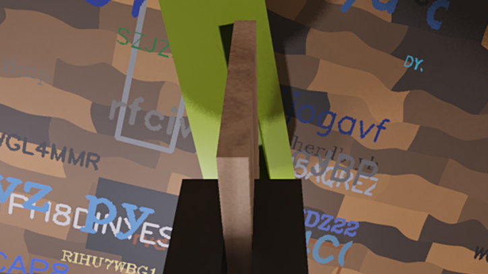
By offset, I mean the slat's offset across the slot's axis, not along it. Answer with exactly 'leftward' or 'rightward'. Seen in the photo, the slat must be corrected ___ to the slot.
rightward
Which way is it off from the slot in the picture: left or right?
Left
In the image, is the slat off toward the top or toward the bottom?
Top
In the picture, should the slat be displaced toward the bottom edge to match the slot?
Yes
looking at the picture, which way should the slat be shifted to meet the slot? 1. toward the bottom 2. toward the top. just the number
1
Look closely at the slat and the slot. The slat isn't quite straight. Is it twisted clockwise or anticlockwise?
clockwise
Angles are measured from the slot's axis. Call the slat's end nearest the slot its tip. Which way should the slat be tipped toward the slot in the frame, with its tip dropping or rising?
dropping
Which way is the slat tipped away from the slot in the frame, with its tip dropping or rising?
rising
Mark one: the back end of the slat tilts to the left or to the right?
left
